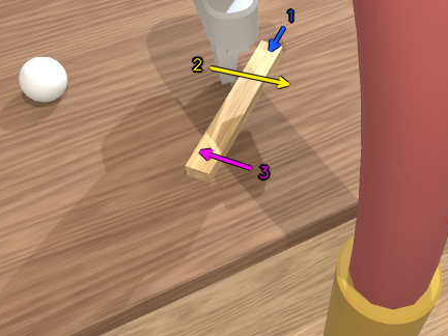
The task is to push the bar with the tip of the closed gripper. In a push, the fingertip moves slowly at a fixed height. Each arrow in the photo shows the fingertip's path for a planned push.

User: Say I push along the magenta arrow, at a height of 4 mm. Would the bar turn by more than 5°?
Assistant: Yes.
